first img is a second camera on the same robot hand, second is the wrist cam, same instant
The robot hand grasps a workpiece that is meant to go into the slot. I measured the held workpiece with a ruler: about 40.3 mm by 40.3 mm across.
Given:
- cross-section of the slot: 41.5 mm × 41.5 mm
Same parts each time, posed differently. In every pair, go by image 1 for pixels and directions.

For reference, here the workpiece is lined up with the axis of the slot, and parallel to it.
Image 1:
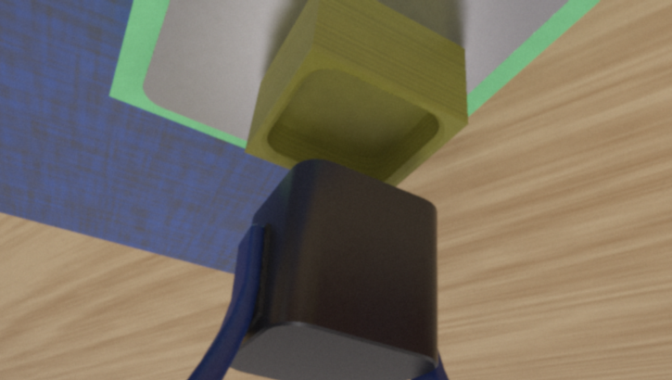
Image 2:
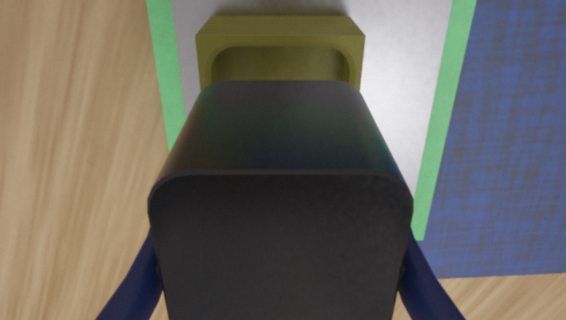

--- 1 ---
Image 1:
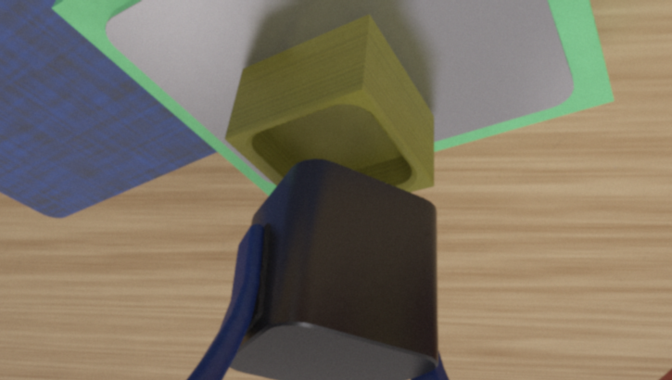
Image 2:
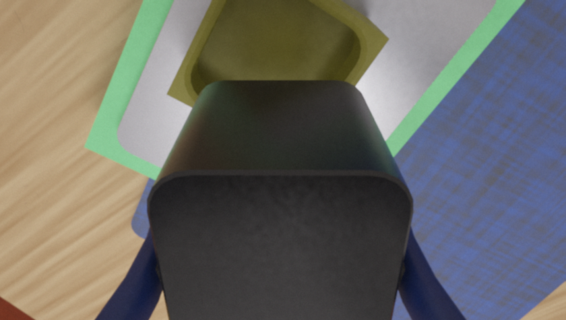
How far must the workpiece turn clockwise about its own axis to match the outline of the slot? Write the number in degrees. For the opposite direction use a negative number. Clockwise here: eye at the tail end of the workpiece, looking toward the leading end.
31
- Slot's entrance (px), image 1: (332, 163)

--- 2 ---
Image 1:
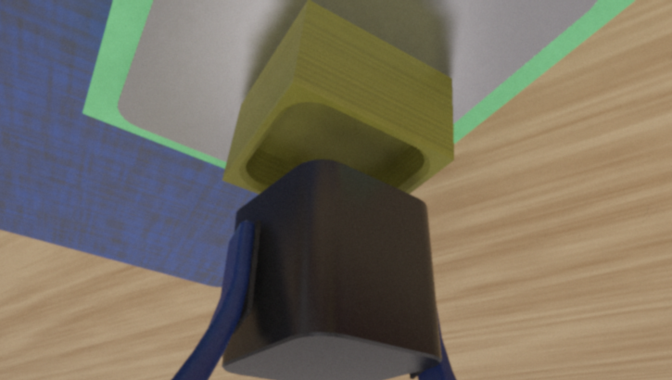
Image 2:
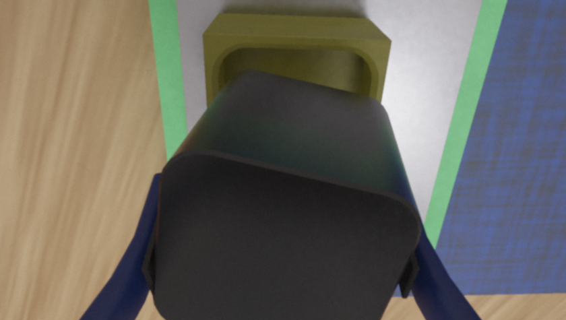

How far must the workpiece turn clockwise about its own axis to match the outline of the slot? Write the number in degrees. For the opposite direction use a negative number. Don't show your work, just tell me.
-9
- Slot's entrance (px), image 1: (331, 170)
